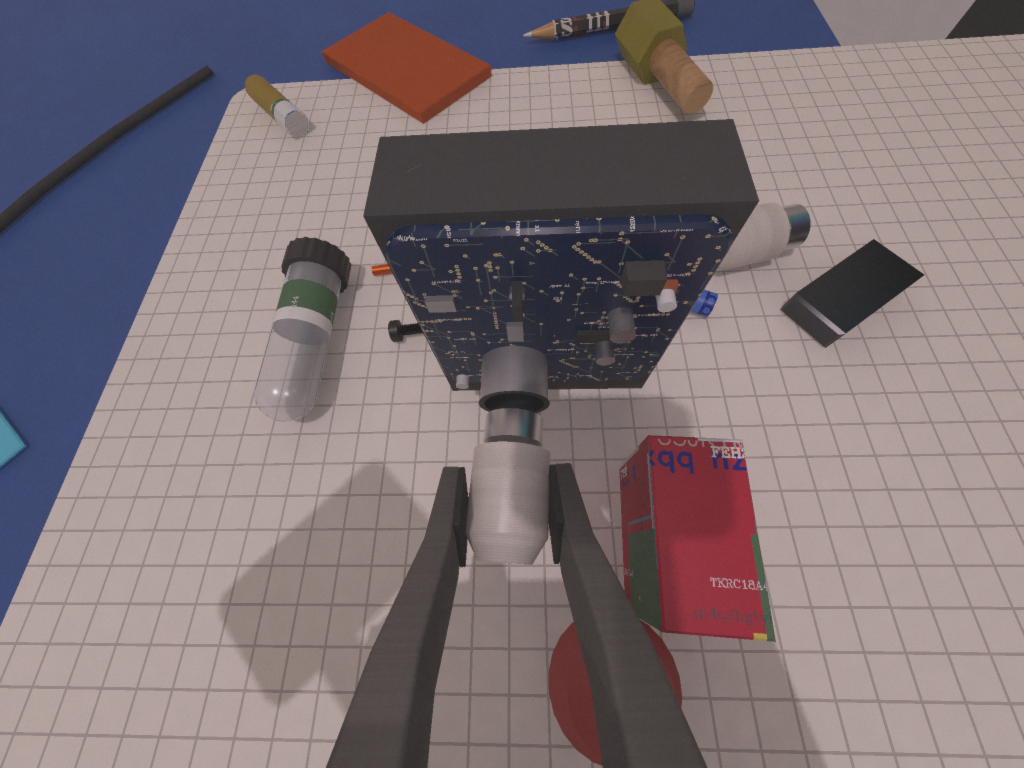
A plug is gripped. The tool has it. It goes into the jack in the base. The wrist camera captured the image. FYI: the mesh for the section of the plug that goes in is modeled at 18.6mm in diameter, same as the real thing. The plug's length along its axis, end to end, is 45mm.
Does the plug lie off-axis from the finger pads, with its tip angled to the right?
Yes
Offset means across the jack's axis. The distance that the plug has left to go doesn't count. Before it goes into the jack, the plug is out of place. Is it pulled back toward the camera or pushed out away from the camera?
Pushed out
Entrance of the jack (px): (514, 404)
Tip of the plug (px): (515, 410)
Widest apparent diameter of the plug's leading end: 40 px
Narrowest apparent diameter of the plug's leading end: 14 px
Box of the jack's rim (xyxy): [484, 393, 543, 413]
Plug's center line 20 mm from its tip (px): (510, 471)
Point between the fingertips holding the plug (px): (507, 487)
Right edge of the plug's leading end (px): (534, 411)
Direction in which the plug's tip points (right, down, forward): [0.07, -0.91, 0.41]
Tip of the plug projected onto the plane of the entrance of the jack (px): (515, 408)
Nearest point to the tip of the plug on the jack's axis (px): (514, 405)
